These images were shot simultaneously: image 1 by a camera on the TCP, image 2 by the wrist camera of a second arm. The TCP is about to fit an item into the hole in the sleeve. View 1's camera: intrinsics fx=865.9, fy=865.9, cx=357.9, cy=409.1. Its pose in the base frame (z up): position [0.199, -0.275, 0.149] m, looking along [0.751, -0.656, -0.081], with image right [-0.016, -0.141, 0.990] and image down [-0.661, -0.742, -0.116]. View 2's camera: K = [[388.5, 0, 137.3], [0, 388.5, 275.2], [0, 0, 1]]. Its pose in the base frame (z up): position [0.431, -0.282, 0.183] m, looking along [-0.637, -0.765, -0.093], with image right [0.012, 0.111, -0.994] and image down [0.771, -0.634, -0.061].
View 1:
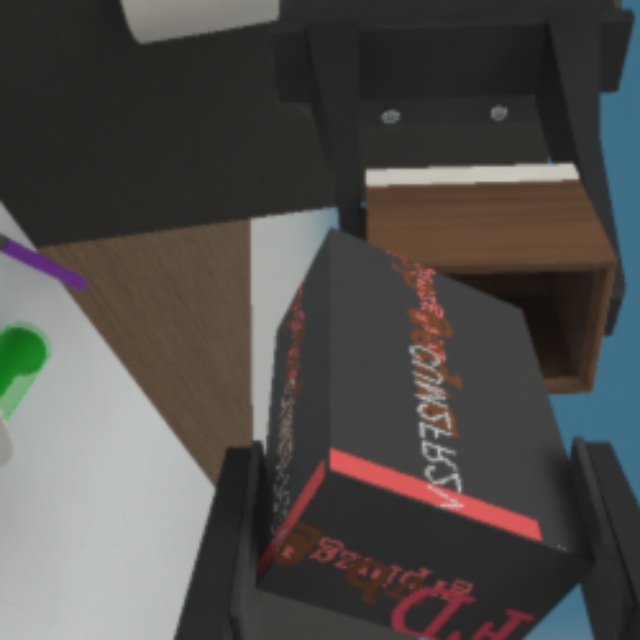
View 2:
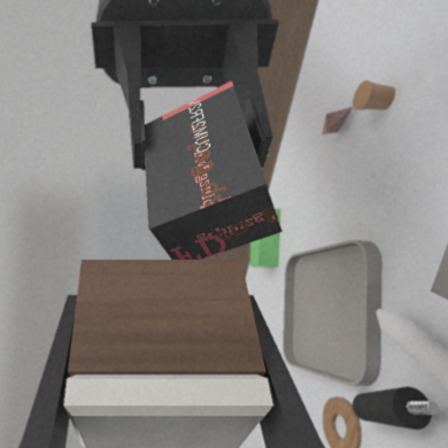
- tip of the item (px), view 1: [398, 319]
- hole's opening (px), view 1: [486, 334]
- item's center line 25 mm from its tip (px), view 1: [406, 400]
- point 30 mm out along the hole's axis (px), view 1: [505, 424]
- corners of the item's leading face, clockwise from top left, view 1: [330, 225], [521, 308], [455, 399], [276, 329]
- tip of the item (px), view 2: [216, 230]
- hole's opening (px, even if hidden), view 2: [159, 290]
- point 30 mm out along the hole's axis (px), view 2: [156, 229]
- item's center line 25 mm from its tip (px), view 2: [207, 183]
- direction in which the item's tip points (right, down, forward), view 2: [0.02, 0.80, -0.60]
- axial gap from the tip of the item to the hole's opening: 15.1 mm
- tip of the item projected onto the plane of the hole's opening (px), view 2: [222, 264]
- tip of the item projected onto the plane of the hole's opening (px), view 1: [395, 278]
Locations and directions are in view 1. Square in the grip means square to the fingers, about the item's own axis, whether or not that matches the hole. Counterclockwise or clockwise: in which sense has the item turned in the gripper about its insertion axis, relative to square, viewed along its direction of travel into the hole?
Clockwise
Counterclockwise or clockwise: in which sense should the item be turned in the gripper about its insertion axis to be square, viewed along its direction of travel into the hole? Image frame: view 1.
Counterclockwise
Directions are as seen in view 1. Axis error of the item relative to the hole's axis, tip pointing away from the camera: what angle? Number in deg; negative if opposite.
0
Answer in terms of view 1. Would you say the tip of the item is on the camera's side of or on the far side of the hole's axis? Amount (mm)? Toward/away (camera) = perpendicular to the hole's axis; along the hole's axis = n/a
17.1 mm to the camera's side
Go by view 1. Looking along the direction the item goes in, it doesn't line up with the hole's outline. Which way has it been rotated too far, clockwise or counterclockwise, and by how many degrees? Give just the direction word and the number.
clockwise 28
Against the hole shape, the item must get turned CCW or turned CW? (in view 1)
CCW
